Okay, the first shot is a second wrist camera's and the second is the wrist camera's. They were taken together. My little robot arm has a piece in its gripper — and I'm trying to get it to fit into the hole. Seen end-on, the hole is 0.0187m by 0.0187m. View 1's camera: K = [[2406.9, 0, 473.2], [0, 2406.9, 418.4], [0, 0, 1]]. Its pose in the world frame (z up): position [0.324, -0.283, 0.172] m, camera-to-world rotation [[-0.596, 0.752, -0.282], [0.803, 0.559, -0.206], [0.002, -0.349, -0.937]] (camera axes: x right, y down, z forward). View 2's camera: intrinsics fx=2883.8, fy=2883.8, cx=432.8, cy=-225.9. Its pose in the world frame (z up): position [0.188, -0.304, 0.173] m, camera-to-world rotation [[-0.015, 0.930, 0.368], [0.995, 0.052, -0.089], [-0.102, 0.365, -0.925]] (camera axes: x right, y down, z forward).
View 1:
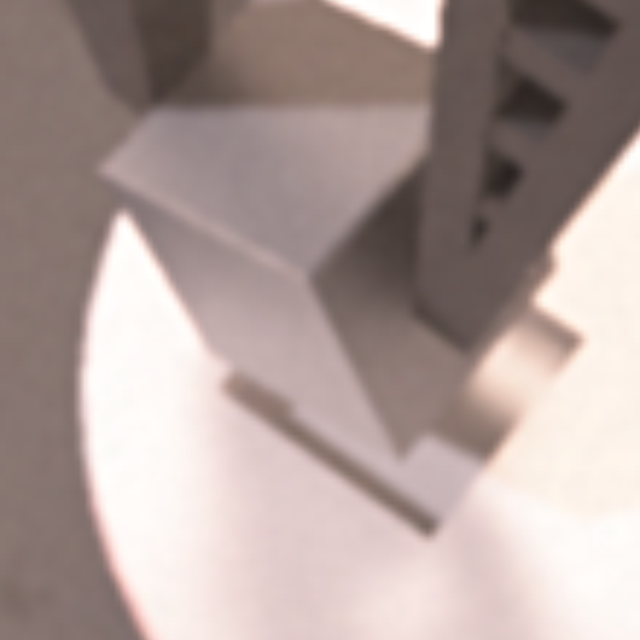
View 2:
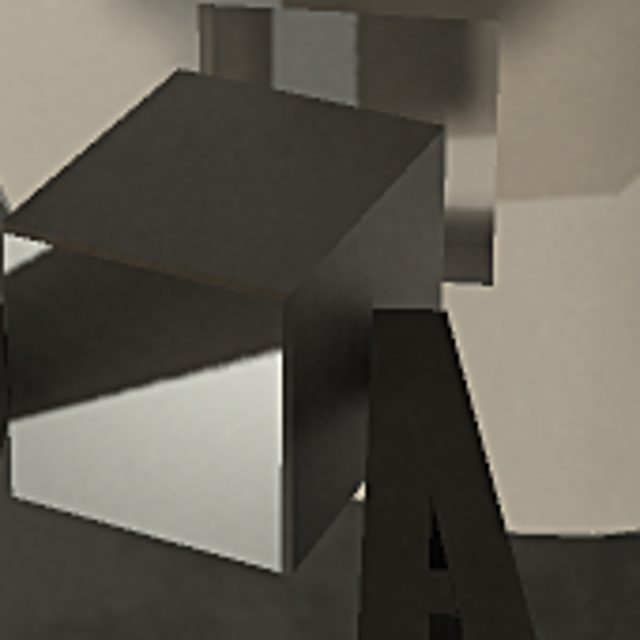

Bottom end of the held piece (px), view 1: (383, 313)
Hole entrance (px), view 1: (403, 363)
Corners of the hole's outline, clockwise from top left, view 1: (378, 195), (588, 338), (429, 540), (216, 389)
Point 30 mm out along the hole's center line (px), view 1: (390, 174)
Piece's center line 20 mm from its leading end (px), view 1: (297, 131)
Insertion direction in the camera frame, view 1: [0.00, 0.35, 0.94]
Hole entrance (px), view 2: (347, 146)
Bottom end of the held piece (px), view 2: (312, 224)
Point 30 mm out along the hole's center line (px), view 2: (274, 420)
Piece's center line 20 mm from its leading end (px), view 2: (153, 390)
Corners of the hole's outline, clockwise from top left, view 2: (198, 3), (499, 21), (492, 285), (202, 266)
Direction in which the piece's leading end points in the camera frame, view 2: [0.39, -0.32, 0.86]
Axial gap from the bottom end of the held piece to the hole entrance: 8.6 mm
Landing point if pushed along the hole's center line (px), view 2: (331, 153)
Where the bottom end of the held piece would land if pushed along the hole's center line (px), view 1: (387, 361)
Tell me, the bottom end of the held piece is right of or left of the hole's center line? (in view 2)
Left
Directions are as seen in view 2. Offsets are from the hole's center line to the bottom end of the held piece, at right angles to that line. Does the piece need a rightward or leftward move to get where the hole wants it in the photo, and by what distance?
Rightward, 0.8 mm
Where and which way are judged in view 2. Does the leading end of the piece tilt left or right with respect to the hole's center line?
Right
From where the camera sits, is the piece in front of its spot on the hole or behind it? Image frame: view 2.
behind
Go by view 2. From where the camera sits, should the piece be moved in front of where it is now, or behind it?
in front
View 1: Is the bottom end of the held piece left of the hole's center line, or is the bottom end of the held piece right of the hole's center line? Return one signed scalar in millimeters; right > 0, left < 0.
-1.1
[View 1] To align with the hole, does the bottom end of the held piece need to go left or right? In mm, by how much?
Right, 1.1 mm
